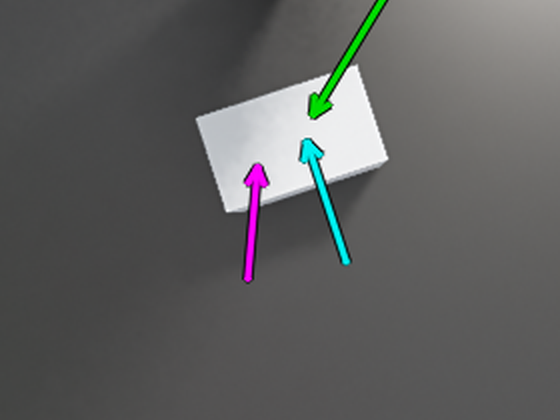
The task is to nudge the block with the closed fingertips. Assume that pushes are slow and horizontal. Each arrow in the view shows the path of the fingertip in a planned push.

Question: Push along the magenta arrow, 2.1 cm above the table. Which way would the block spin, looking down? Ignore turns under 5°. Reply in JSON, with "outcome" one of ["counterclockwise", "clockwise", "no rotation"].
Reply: {"outcome": "clockwise"}

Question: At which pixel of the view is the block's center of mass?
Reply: (294, 144)

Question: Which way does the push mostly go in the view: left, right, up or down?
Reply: up
